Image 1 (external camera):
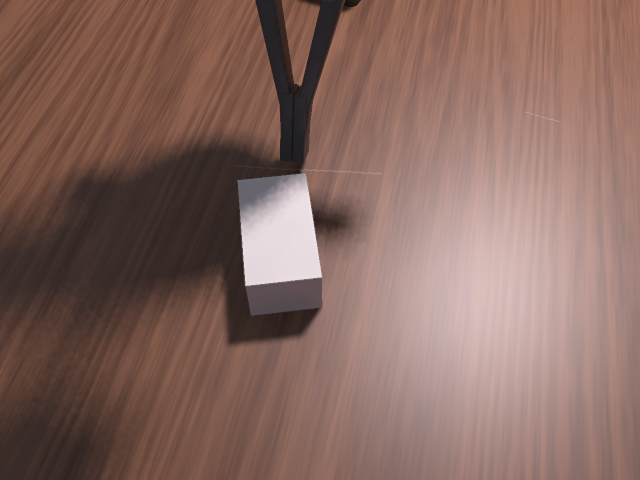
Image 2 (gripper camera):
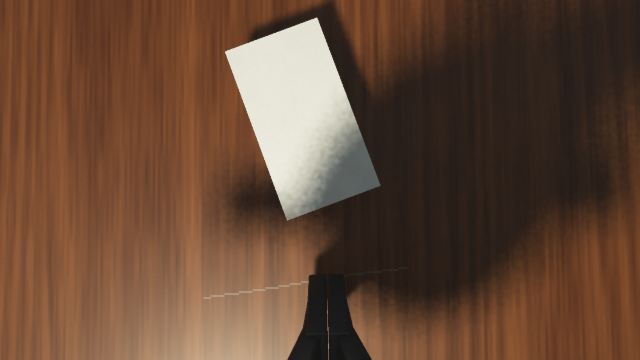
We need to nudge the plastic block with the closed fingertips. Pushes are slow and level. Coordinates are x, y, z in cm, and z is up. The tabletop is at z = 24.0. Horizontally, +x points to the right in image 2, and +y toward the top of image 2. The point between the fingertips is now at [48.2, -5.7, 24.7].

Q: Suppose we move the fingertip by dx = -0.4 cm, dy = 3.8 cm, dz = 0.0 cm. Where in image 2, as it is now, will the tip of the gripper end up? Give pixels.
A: [314, 184]

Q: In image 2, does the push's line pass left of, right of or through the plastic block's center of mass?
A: Through it

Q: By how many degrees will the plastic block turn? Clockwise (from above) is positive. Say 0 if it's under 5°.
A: 0

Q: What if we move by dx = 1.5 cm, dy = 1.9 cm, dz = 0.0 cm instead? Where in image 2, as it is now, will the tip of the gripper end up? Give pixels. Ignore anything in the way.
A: [369, 236]
